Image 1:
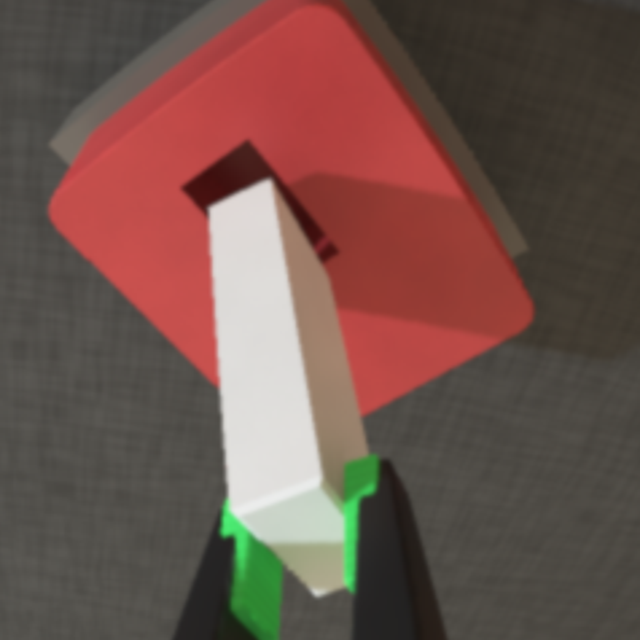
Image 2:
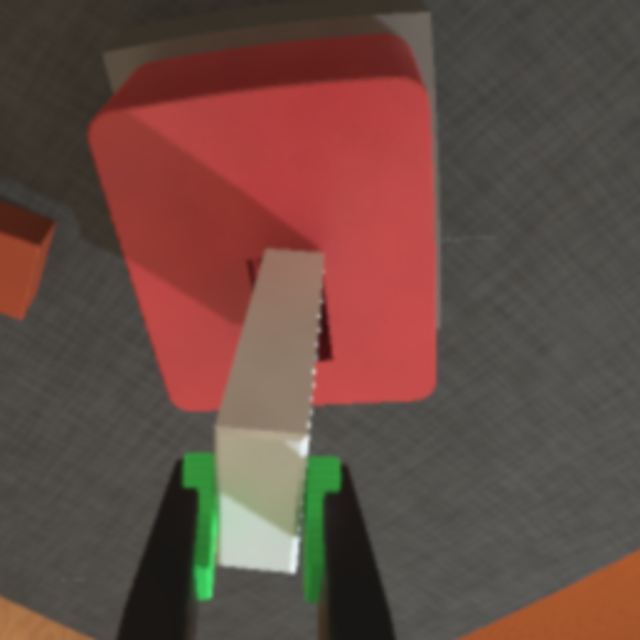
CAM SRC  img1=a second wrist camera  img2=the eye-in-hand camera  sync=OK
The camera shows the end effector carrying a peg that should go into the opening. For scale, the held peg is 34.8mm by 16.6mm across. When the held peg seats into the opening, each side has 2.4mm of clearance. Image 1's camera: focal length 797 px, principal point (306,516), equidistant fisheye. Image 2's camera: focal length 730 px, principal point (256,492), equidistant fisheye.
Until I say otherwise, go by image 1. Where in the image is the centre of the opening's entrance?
(261,219)
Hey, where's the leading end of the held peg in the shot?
(270,240)
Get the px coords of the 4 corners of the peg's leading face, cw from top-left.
(214,206), (267,181), (322,273), (273,294)
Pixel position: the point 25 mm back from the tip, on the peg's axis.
(280,302)
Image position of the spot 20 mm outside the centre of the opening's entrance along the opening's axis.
(260,255)
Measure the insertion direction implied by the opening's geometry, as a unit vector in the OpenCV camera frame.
[-0.03, -0.73, 0.69]
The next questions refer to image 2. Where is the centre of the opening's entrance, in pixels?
(292,312)
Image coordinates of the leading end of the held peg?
(292,304)
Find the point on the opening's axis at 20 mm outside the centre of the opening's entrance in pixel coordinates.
(287,352)
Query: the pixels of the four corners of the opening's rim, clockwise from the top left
(246,259), (320,253), (333,360), (266,364)
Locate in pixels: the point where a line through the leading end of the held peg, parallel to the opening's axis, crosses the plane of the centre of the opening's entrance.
(292,298)
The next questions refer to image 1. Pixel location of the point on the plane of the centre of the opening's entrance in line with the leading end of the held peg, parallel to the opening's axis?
(270,235)
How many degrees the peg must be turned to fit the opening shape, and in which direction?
10.0° counterclockwise
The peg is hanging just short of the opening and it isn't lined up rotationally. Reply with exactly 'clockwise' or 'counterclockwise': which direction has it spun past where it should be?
clockwise
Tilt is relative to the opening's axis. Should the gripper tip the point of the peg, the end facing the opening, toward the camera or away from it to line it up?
Away from it
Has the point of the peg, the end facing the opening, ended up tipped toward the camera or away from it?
Toward the camera
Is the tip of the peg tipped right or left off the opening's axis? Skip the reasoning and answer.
Left
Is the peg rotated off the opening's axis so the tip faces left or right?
Left
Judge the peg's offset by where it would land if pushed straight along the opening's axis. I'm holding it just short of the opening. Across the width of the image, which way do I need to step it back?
To the left.
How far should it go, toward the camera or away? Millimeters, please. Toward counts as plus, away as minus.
+4.5 mm
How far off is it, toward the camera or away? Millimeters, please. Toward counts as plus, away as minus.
-4.5 mm
